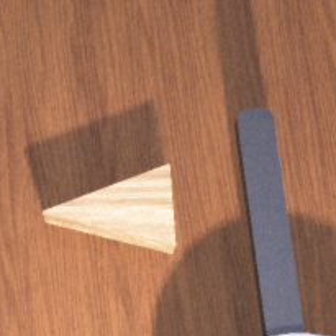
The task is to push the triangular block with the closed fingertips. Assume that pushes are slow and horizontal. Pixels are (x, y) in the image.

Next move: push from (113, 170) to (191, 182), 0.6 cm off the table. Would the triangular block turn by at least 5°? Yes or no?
Yes
